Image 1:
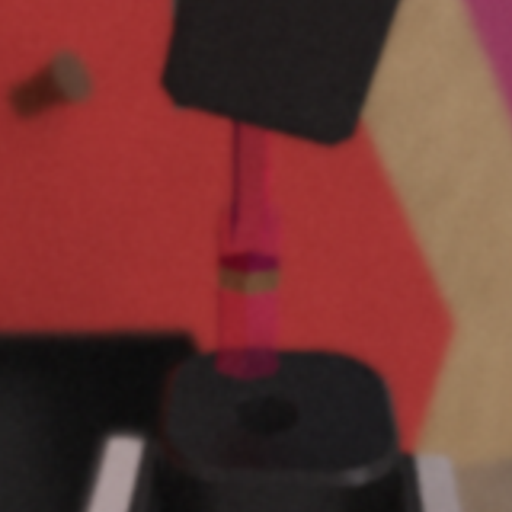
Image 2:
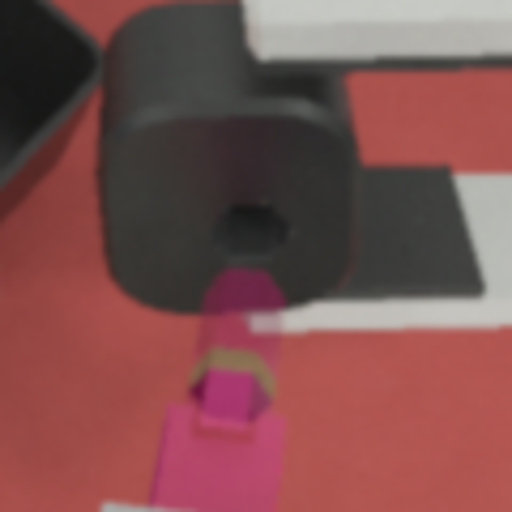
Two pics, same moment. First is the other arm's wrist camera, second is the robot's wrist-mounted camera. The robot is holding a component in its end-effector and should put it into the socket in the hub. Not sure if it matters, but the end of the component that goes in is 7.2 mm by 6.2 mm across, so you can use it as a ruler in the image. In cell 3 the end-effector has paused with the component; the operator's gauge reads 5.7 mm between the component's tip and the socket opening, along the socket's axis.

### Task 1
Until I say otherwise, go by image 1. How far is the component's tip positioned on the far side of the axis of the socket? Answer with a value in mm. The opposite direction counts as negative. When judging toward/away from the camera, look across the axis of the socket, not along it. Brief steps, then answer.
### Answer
Image 1: tip at (247, 365), socket at (264, 413)
Image 2: tip at (245, 294), socket at (250, 233)
Let g be the gap along the axis, d the offset away from image 1's camera, and s the offset to the right in image 1
s ≈ -2.1 mm
In image 1 it looks 4.9 mm out along the axis: 0.79 g + 0.61 d + 0.01 s = 4.9
In image 2 it looks -0.8 mm across the axis (right is positive): -1.0 d + 0.04 s = -0.8
Solving: g = 5.7 mm, d = 0.7 mm
=> 0.7
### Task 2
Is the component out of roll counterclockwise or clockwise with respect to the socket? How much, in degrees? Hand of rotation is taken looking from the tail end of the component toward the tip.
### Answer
Clockwise, 3°
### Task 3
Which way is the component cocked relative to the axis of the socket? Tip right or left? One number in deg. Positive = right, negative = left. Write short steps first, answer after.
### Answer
Tip at (247, 365)
20 mm back along its center line: (251, 184)
If it were straight, that would be at (250, 195)
The difference has a component of 0.1 px left
At about 10.14 px/mm, that's 0.1 / 10.14 = 0.0 mm
Its tail end leans asin(0.0 / 20) = 0° that way
=> 0
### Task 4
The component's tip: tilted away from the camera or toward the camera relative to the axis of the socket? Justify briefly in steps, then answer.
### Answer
If it were straight, the component would be seen about 55° from end-on
It's seen about 64° from end-on
Its tail end leans 64 - 55 = 9° away from the camera, so its tip points toward the camera
=> Toward
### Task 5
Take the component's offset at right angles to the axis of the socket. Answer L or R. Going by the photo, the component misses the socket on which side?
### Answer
L
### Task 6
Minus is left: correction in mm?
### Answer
2.1 mm
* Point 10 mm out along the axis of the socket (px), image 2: (255, 312)
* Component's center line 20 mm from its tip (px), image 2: (217, 478)
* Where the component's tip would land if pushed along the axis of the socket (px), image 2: (243, 249)
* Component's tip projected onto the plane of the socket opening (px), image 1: (246, 408)
